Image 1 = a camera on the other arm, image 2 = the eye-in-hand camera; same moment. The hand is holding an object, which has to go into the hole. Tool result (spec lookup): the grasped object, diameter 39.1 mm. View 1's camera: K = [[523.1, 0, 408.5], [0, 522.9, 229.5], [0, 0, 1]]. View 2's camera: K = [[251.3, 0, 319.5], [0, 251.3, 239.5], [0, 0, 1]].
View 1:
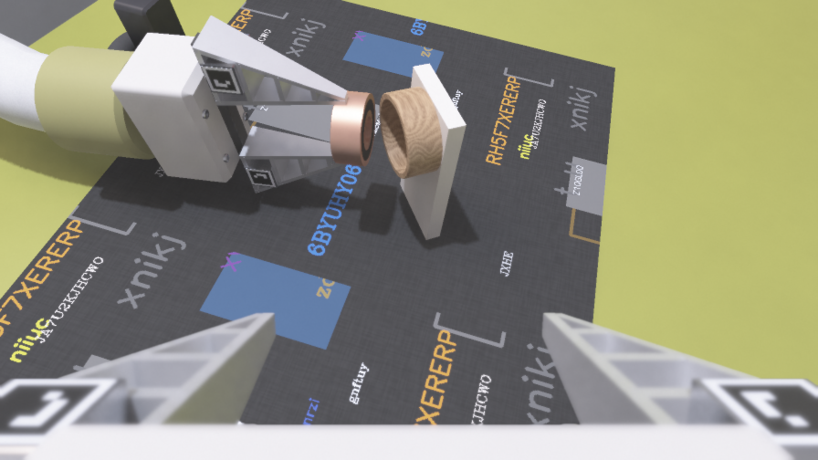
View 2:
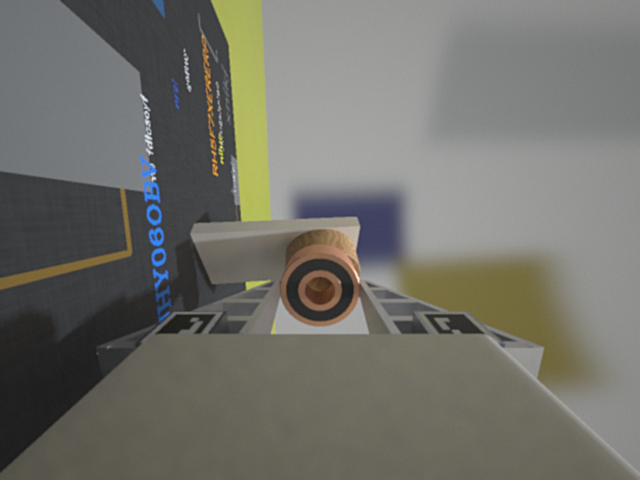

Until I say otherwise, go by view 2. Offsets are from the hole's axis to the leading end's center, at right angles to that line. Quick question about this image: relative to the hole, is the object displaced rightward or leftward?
It's displaced leftward.

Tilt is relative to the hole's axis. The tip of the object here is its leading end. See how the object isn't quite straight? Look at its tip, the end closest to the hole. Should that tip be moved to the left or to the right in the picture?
Left

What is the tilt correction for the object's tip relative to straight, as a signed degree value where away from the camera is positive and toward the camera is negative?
-30.5°

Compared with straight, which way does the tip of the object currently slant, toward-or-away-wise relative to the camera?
Away from the camera

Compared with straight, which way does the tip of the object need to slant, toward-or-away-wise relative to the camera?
Toward the camera

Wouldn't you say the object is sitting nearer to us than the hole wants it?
Yes
